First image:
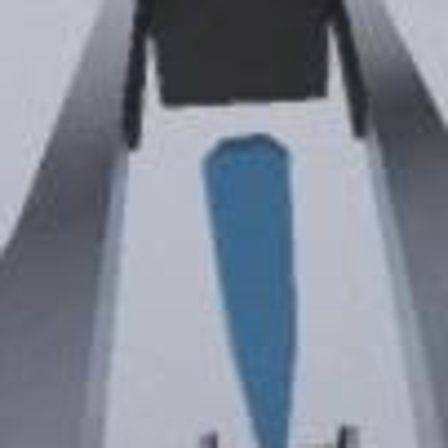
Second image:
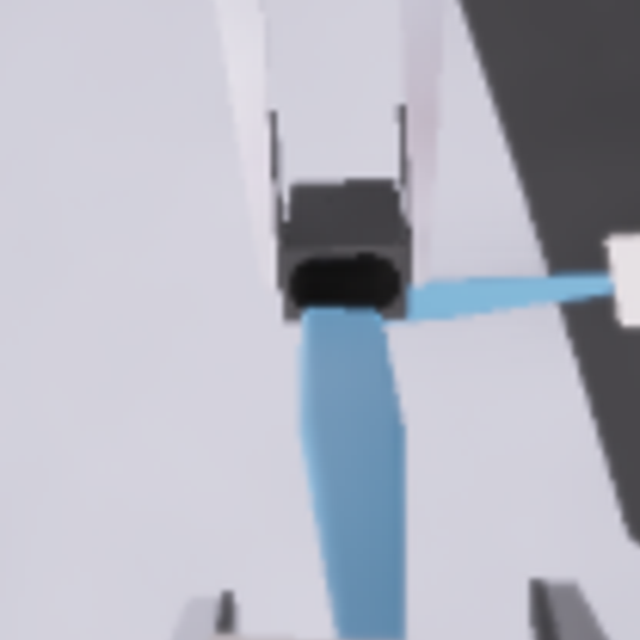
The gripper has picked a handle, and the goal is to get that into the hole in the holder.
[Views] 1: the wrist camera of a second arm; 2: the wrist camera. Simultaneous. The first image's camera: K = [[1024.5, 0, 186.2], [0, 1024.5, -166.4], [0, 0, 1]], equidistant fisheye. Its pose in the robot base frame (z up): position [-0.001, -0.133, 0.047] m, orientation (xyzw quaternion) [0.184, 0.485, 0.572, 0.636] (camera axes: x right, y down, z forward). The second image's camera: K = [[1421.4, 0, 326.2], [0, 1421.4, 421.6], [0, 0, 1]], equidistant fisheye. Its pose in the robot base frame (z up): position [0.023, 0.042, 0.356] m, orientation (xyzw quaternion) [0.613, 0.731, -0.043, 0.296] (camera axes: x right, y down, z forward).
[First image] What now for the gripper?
Tilt the handle's rear end 3° further from the camera, pivoting on its leading end. Twist it 7° anticlockwise, as seen from its rear end. Then slide it straight in.
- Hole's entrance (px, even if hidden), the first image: (242, 66)
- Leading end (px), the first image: (243, 142)
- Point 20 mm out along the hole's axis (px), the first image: (247, 153)
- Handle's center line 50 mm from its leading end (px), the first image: (260, 313)
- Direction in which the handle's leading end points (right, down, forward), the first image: [-0.10, -0.85, -0.51]
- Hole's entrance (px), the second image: (344, 284)
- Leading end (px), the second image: (341, 317)
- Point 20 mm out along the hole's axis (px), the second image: (344, 318)
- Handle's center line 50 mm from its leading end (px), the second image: (350, 411)
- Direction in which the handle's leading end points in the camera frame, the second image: [-0.01, -0.33, 0.95]
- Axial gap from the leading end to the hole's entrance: 18 mm
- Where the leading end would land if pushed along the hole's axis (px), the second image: (342, 287)
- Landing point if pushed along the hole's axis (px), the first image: (239, 64)
